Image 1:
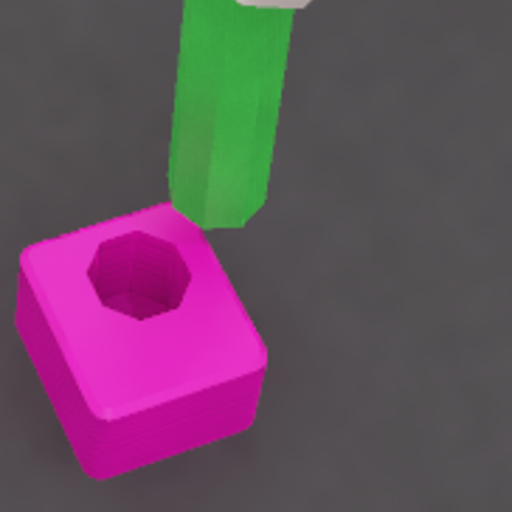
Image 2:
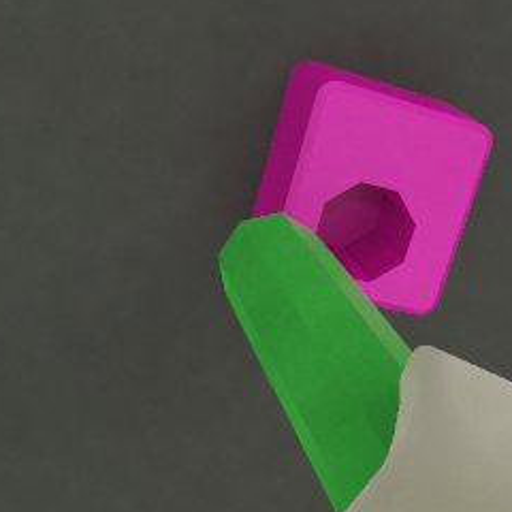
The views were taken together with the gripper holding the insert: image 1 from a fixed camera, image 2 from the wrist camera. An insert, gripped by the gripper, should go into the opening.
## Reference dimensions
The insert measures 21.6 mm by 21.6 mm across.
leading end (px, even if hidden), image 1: [215, 191]
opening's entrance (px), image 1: [139, 274]
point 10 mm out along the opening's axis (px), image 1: [142, 250]
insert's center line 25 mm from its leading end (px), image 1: [223, 128]
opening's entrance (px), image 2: [365, 233]
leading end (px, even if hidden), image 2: [269, 261]
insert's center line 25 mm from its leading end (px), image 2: [297, 304]
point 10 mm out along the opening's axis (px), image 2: [376, 246]
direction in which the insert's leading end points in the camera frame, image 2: [-0.37, -0.42, 0.83]
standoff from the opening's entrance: 10.3 mm
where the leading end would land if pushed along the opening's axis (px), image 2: [261, 247]
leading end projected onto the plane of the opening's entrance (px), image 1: [211, 216]
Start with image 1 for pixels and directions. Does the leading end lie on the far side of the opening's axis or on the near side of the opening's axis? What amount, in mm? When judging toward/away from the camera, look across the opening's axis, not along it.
19.6 mm to the far side
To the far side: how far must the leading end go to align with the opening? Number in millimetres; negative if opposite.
-19.6
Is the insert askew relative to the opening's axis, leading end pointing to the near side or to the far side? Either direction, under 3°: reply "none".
none
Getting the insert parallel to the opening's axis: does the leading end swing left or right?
left
